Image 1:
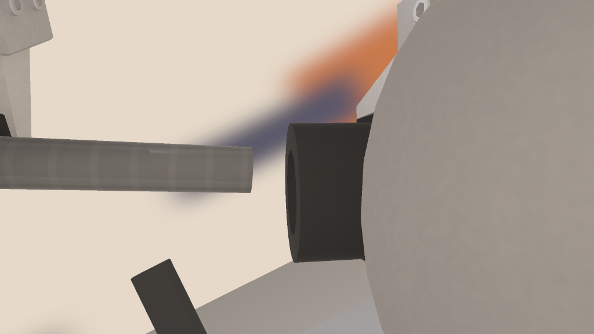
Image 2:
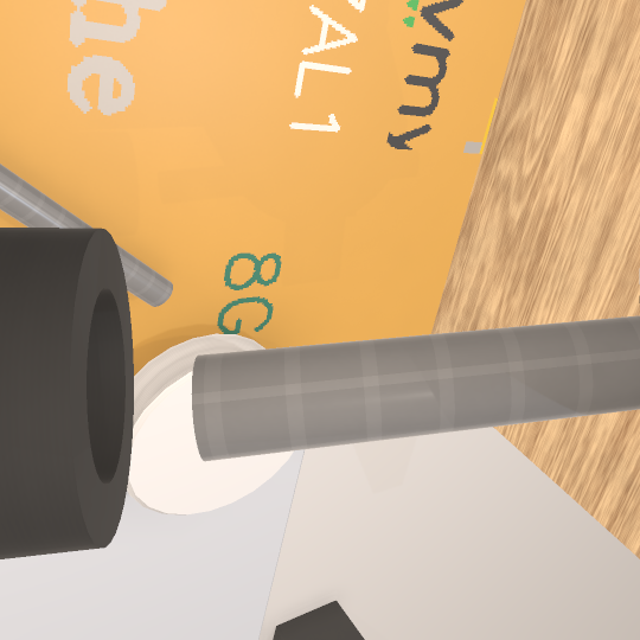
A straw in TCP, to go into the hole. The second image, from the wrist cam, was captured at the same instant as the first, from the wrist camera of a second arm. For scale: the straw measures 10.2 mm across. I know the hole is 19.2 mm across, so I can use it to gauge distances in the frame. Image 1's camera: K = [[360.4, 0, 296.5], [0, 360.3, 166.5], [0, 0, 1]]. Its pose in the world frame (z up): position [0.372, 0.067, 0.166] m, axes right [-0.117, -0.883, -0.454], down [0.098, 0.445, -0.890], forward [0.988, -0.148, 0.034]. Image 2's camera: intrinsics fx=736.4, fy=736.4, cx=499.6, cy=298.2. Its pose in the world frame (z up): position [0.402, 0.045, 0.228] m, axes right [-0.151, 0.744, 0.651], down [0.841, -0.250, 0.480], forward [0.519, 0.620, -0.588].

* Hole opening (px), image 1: [291, 192]
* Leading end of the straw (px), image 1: [250, 170]
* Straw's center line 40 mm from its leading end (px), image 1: [47, 164]
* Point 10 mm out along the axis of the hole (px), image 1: [246, 193]
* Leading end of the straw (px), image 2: [202, 407]
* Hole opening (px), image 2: [108, 384]
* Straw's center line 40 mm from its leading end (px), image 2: [594, 366]
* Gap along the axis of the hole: 9 mm
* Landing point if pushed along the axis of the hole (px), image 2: [99, 414]
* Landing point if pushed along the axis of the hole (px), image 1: [290, 169]

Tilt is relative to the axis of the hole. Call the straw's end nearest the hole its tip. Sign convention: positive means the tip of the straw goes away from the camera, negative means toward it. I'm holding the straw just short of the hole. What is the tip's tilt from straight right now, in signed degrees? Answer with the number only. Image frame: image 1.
5

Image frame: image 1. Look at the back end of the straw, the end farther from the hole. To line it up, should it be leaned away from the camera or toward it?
Away

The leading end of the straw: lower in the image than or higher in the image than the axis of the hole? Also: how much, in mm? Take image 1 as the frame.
Higher, 5 mm

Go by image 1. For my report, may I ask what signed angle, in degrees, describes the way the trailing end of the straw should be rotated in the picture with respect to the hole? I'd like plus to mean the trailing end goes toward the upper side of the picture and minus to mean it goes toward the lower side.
-3°

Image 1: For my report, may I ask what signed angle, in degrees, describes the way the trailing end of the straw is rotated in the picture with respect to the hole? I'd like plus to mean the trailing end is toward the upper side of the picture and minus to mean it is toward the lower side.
+3°

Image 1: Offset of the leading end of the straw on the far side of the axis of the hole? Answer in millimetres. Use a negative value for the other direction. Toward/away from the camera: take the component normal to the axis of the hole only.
0
